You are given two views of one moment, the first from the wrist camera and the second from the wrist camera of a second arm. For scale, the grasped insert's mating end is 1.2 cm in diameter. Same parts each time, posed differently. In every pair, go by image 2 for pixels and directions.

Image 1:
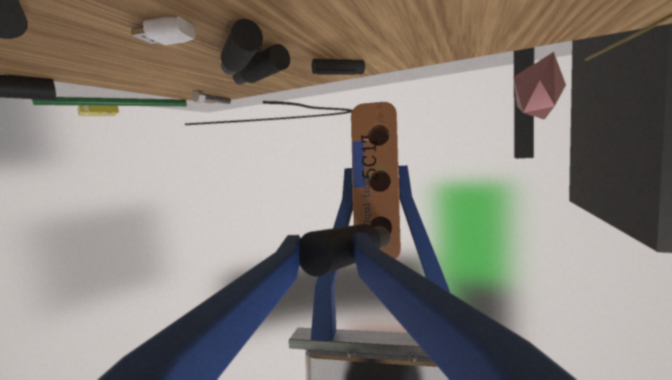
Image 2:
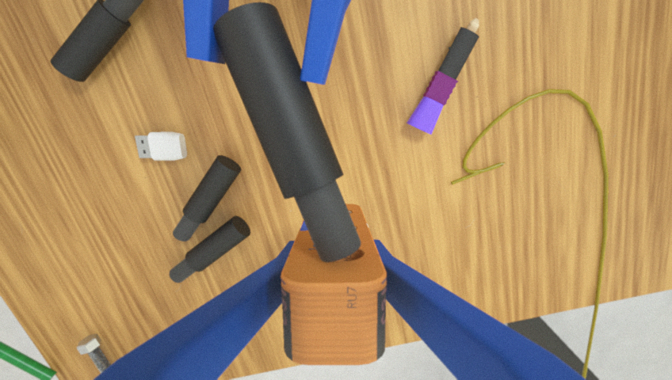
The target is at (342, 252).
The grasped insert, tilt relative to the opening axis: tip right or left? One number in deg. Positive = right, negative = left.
21.4
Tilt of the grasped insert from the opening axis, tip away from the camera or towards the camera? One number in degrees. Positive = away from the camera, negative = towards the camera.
-1.2
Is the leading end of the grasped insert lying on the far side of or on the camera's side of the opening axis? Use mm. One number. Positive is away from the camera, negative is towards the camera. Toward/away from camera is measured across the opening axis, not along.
-5.1
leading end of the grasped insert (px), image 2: (341, 251)
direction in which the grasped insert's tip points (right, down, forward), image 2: [0.38, 0.92, 0.11]

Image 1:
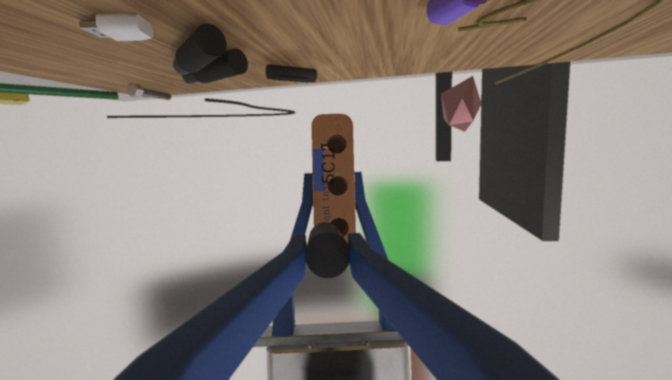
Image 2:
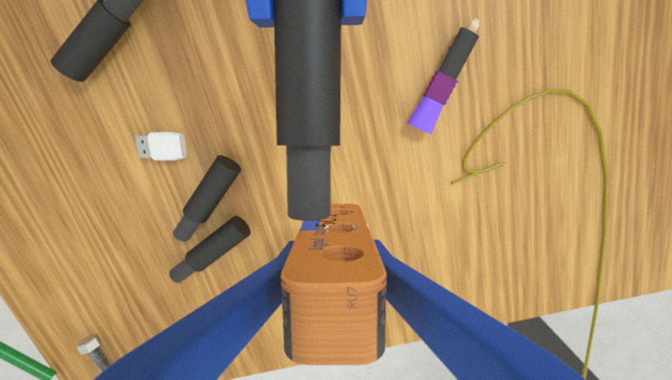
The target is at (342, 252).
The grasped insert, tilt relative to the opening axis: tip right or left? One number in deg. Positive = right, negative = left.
-1.0
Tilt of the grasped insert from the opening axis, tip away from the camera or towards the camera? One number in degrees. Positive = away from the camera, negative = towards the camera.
-0.4
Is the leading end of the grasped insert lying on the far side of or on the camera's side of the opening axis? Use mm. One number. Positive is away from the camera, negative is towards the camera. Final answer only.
-1.7
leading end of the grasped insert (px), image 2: (309, 215)
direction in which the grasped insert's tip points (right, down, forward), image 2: [-0.01, 0.99, 0.14]

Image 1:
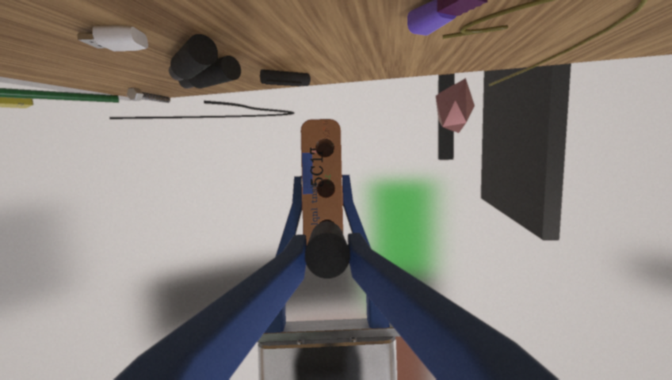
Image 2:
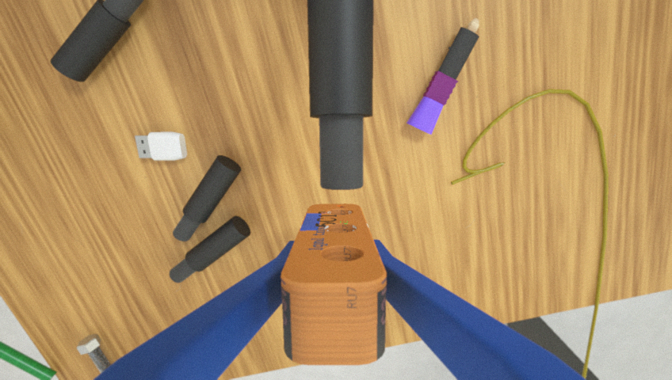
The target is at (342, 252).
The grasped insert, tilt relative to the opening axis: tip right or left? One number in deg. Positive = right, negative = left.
0.0
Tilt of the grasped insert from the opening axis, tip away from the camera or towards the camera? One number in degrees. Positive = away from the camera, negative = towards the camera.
0.0
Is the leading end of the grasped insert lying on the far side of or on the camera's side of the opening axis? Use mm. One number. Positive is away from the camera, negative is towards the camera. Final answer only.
0.0
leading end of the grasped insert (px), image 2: (341, 186)
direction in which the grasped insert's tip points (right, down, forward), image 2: [0.01, 0.99, 0.15]

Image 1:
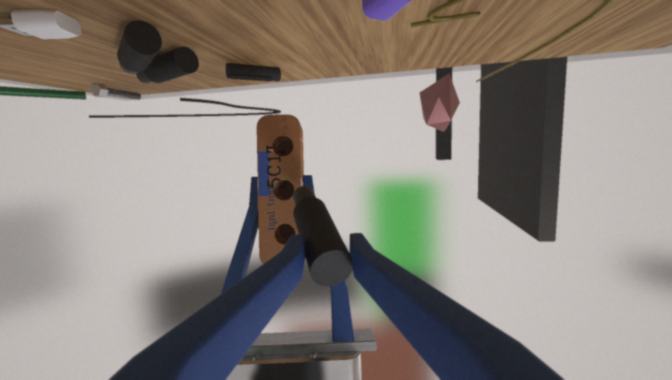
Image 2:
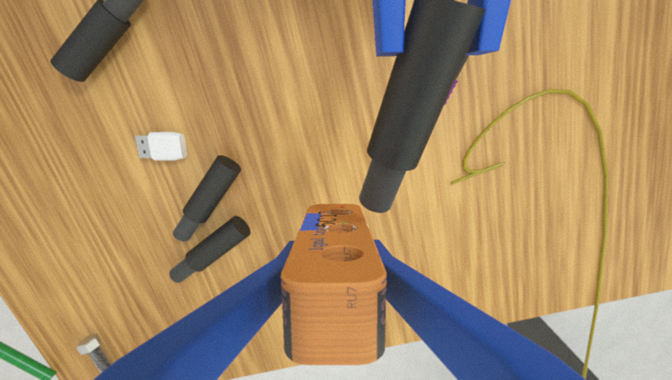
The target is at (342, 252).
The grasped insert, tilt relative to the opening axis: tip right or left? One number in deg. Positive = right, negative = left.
-15.1
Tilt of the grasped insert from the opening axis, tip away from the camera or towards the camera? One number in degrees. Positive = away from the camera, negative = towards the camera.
25.5
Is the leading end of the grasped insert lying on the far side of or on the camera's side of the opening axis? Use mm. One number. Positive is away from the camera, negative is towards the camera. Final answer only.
23.8
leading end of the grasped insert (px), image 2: (374, 202)
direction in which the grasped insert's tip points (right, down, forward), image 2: [-0.21, 0.80, 0.56]

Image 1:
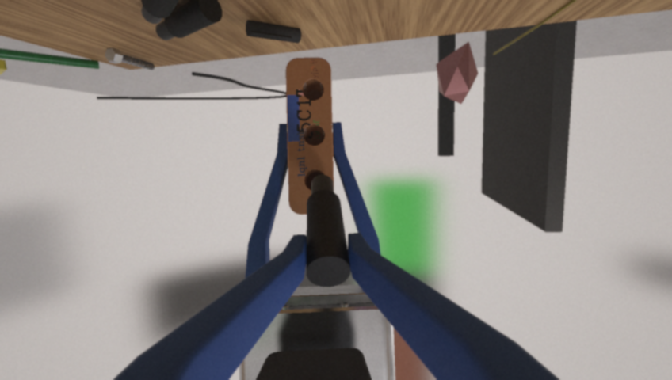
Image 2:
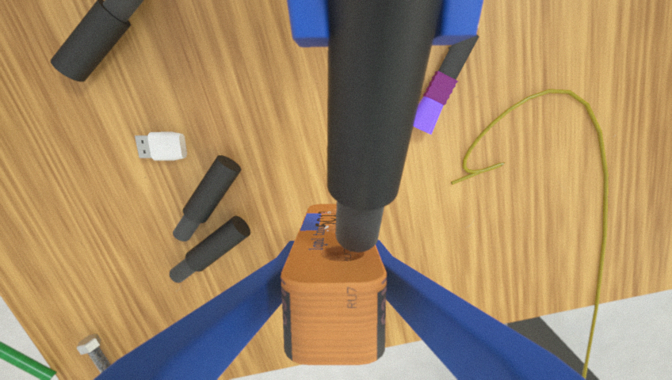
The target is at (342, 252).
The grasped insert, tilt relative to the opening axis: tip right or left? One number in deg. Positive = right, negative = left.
-3.4
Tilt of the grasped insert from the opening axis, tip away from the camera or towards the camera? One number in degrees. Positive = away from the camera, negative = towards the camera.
33.9
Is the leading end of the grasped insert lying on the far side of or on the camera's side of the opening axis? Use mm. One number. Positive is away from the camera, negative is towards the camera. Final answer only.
-1.9
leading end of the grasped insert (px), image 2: (356, 235)
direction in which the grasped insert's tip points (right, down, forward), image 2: [-0.02, 0.74, 0.68]
